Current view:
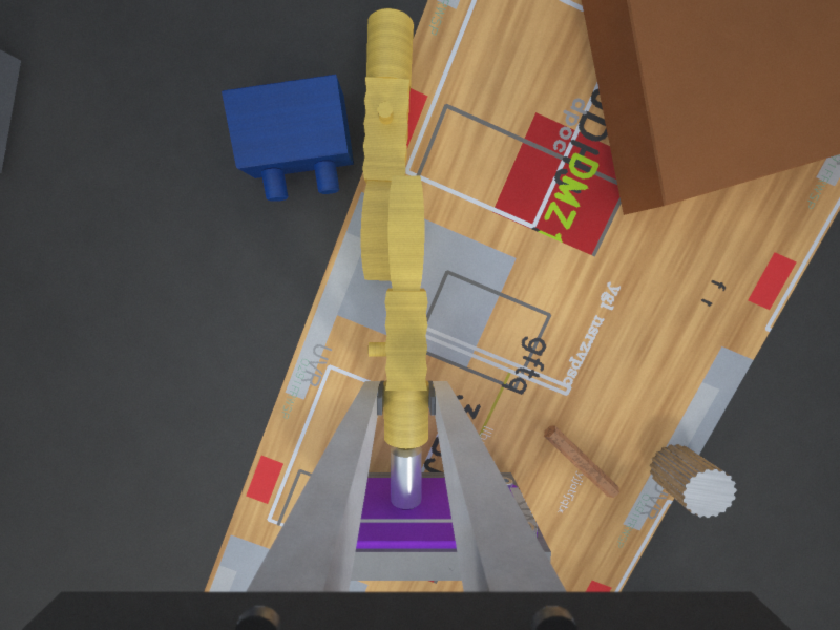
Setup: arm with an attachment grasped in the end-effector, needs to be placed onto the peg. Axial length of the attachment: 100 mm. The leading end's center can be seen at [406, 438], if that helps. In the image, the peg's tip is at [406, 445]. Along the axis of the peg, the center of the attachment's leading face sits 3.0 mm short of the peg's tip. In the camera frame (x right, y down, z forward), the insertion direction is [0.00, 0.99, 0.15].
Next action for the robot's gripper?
It's lined up and straight, so guide it straight on.

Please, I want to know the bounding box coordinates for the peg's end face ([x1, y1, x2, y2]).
[395, 440, 416, 450]

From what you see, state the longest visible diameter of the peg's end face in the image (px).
21

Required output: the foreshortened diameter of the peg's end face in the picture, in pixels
10

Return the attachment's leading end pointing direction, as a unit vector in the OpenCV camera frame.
[0.00, 0.99, 0.15]

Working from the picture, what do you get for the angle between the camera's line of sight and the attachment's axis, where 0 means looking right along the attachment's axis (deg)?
64

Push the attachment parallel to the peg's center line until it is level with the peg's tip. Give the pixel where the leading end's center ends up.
[406, 445]
